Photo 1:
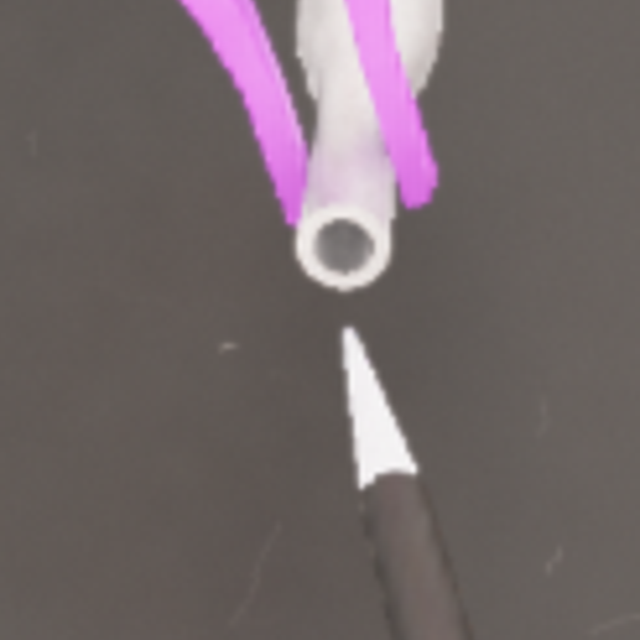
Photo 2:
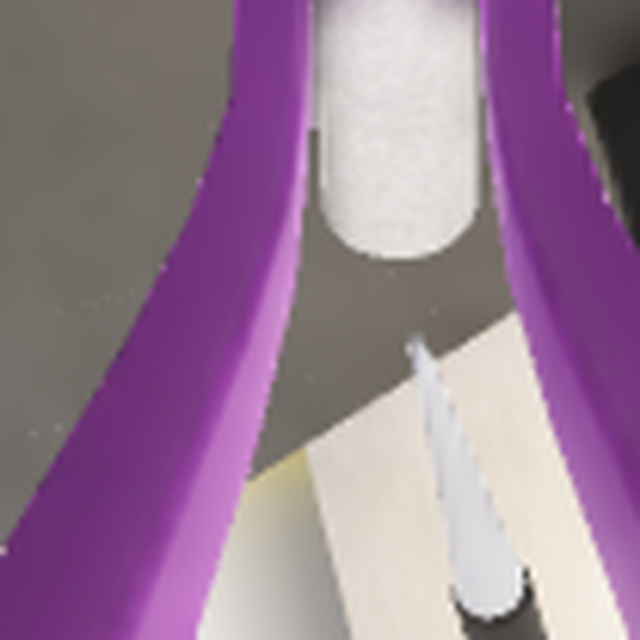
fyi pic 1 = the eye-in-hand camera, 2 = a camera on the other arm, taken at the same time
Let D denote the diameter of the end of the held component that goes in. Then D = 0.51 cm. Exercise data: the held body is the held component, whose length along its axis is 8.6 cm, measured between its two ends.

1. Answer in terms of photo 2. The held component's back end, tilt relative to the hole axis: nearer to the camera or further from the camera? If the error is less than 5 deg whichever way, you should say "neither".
neither
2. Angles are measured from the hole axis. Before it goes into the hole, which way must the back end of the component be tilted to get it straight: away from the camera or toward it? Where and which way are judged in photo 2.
The back end must be tilted 2° toward the camera.
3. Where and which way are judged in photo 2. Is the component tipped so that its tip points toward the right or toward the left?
Its tip points toward the left.
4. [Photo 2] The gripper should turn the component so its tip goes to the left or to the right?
So the tip goes to the right.
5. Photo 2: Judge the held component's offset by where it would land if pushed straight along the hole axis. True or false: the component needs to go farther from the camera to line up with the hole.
False
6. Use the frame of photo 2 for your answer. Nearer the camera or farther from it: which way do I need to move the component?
Nearer the camera.
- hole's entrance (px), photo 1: (343, 246)
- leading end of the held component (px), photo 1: (348, 333)
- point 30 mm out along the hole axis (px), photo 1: (325, 394)
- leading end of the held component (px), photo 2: (416, 340)
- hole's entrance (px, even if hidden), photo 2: (399, 196)
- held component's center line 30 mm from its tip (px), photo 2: (491, 588)
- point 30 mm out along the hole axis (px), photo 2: (406, 494)
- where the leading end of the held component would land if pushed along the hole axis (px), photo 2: (413, 173)
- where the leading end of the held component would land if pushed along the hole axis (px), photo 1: (356, 259)
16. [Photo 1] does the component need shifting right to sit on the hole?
no
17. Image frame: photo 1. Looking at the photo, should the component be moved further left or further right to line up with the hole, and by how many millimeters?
Further left, 1.5 mm
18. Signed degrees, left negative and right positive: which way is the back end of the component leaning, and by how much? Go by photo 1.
+10°
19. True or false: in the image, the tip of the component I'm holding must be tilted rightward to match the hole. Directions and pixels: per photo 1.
True
